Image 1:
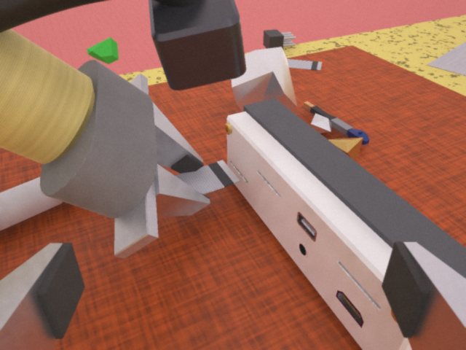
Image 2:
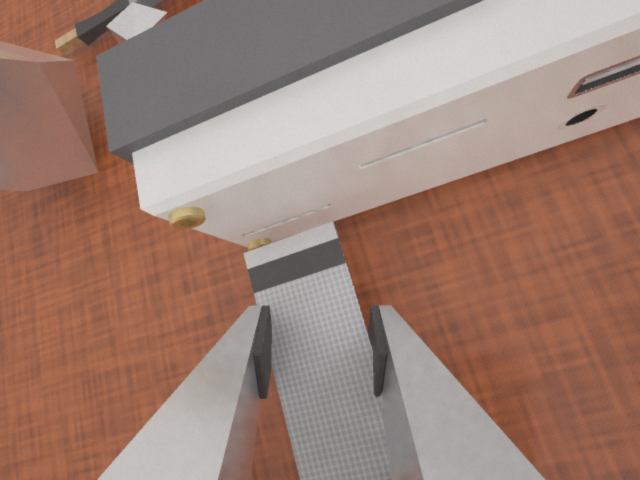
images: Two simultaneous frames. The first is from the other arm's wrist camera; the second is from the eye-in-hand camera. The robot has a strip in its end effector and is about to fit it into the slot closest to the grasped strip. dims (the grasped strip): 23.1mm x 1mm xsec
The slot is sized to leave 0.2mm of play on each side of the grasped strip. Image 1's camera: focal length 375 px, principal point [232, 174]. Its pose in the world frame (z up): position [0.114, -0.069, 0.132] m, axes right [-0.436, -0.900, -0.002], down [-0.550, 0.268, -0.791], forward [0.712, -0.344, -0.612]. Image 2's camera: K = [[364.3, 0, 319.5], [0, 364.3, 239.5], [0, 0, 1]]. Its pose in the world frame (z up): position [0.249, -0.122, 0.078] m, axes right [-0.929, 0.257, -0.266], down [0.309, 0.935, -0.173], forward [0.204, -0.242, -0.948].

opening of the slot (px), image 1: [238, 171]
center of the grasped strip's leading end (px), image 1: [231, 170]
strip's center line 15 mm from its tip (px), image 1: [207, 178]
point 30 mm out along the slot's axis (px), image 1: [191, 185]
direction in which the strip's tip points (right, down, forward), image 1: [0.89, -0.30, 0.33]
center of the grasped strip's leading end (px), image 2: [287, 238]
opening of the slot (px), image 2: [285, 221]
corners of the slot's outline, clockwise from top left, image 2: [241, 235], [329, 204], [331, 206], [244, 236]
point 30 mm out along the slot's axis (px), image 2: [317, 343]
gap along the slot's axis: 5.0 mm
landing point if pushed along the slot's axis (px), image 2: [282, 218]
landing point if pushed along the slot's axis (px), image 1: [238, 168]
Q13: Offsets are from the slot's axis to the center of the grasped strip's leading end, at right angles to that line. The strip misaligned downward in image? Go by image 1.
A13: No
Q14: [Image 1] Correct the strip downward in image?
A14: Yes
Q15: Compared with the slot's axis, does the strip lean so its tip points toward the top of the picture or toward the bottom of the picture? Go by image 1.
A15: up
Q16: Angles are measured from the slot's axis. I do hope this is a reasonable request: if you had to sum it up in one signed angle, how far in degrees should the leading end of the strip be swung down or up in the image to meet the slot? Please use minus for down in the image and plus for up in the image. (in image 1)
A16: -2°
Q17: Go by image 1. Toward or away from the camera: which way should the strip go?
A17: Away from the camera
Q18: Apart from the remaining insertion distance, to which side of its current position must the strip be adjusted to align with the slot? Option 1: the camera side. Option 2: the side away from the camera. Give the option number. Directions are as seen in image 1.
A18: 2
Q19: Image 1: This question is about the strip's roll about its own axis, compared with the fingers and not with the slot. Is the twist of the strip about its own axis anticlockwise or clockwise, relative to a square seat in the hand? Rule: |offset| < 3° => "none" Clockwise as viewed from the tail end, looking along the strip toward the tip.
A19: anticlockwise
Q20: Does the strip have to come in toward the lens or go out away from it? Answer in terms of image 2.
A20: out
